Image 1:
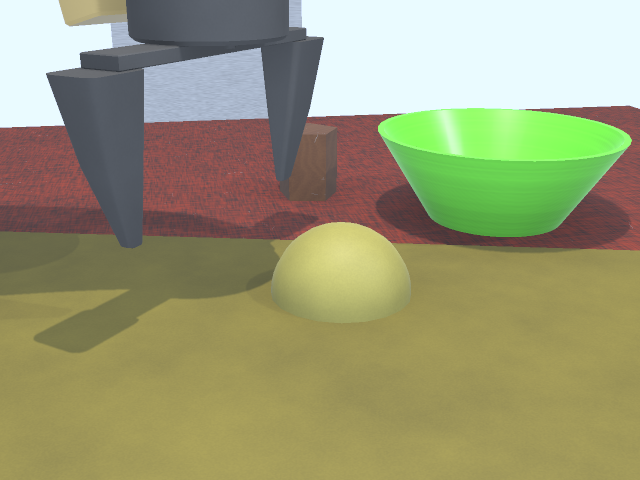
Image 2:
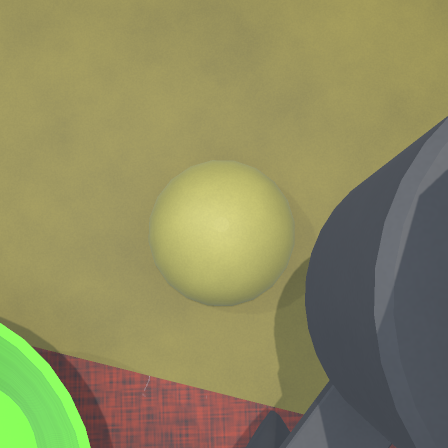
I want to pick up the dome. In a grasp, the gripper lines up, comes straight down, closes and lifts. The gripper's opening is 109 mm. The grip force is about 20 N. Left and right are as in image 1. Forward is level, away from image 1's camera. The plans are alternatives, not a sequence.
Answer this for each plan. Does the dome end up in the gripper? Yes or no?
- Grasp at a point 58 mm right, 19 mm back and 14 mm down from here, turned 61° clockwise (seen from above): No
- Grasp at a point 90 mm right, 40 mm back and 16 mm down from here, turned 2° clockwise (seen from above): No
